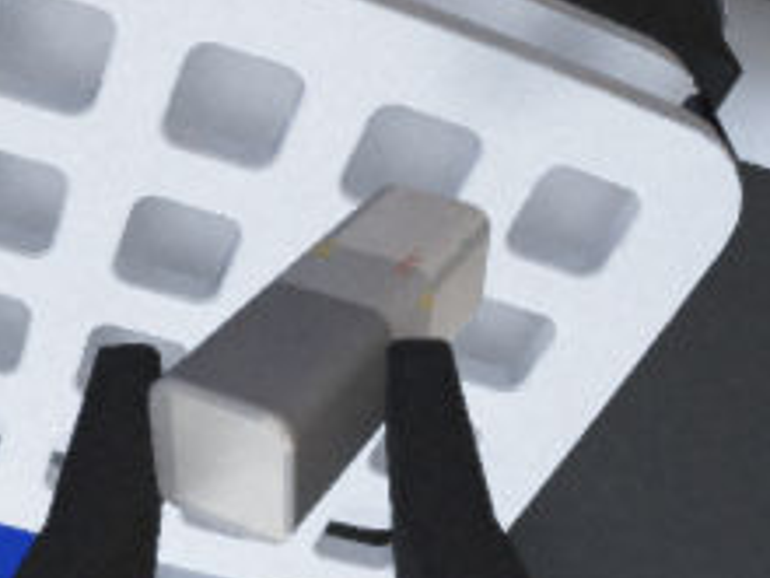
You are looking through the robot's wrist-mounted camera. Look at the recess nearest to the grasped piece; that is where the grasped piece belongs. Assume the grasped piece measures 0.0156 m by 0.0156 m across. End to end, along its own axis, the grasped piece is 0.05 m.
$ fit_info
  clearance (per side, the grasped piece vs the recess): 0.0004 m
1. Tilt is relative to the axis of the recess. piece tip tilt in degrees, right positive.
26

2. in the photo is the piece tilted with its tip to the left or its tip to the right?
right

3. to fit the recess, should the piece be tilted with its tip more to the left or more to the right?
left

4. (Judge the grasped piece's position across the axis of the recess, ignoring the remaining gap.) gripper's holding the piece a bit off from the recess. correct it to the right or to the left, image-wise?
to the left

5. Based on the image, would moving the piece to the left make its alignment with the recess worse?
No

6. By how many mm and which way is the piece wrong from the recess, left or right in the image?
1 mm right

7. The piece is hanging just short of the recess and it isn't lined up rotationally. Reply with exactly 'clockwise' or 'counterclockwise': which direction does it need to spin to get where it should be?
clockwise

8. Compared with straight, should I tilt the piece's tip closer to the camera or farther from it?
Closer to the camera.

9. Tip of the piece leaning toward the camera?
No
